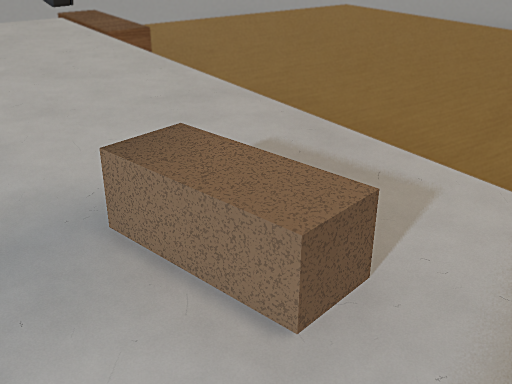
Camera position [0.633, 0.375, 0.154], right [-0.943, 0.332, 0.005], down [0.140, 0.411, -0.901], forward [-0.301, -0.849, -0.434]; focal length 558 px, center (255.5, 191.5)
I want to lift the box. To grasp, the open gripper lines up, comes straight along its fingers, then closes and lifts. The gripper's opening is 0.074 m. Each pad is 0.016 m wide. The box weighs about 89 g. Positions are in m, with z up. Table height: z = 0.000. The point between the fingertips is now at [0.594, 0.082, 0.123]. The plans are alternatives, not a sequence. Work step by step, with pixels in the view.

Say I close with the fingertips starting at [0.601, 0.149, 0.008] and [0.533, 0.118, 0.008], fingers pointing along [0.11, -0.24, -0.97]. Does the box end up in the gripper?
Open fingertips: [160, 263] and [270, 212]
Their height above the table: 0.008 m
Way in: clear.
The fingers overlap it by 0.043 m from their tips.
Width at the pads: 0.056 m
Once gripped, the pads press on it head-on.
Weight: about 89 g
Center of mass: [228, 210]
The pads can hold that.
Answer: Yes

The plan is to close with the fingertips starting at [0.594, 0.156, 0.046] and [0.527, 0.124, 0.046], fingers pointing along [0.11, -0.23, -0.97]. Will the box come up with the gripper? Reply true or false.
Open fingertips: [172, 195] and [286, 152]
Their height above the table: 0.046 m
Way in: clear.
The fingers overlap it by 0.004 m from their tips.
Width at the pads: 0.056 m
Once gripped, the pads press on it about 5° from head-on.
Weight: about 89 g
Center of mass: [228, 210]
The pads can hold that.
Answer: true
